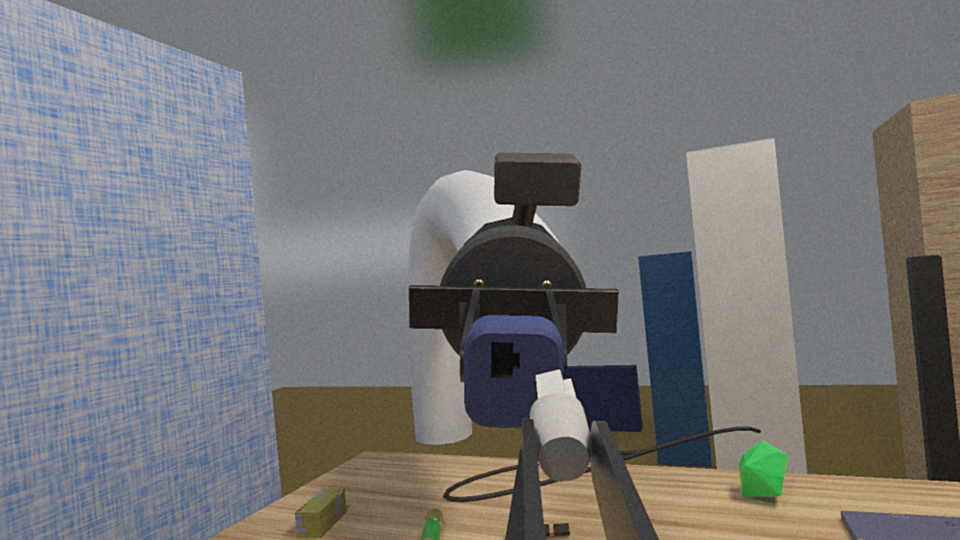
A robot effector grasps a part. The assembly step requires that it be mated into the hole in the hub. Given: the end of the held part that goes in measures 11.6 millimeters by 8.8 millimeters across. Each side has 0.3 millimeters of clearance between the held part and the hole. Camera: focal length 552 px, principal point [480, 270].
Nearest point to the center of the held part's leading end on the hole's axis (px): [500, 393]
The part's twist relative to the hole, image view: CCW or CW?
CCW
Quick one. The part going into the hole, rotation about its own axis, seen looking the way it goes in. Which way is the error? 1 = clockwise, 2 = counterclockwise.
2
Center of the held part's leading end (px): [553, 391]
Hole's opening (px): [501, 360]
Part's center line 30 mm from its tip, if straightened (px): [563, 444]
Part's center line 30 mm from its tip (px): [562, 449]
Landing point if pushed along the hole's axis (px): [546, 358]
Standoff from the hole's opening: 27.0 mm
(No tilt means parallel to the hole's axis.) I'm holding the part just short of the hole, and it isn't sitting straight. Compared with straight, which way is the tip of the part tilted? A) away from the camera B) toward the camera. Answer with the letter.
B
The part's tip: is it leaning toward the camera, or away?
toward
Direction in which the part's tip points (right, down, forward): [0.06, -0.22, 0.97]
